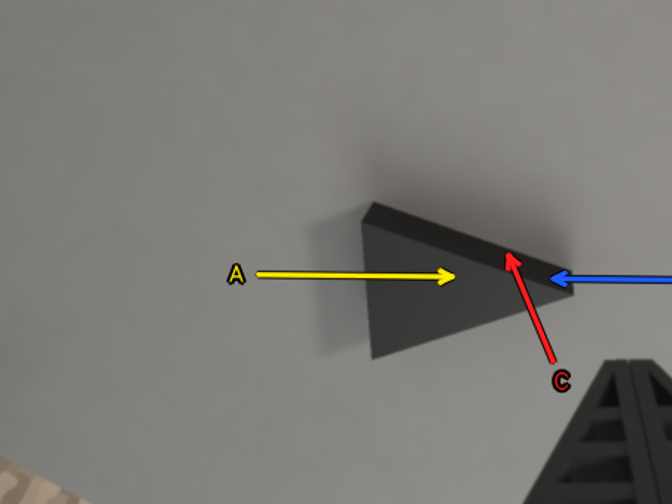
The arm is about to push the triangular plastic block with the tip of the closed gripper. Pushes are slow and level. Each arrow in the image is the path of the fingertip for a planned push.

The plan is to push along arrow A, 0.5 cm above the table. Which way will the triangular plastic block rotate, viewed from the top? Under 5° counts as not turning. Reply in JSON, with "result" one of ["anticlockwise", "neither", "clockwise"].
{"result": "neither"}
